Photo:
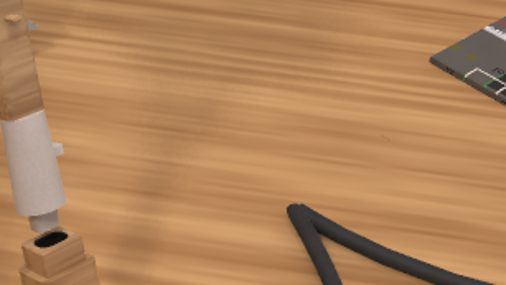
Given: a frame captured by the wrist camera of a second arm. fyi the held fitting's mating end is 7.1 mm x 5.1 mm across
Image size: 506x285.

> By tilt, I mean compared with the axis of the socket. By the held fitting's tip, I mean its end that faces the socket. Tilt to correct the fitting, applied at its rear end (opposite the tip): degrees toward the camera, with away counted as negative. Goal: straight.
3°

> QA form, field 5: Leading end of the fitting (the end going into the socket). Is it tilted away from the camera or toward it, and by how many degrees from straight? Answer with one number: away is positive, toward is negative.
-3°

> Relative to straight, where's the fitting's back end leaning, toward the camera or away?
It's leaning away from the camera.

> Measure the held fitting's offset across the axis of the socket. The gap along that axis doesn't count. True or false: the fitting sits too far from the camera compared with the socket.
True

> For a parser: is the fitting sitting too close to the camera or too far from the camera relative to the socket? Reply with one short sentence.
It is too far from the camera.

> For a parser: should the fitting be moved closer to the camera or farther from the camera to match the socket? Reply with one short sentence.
It should be moved closer to the camera.
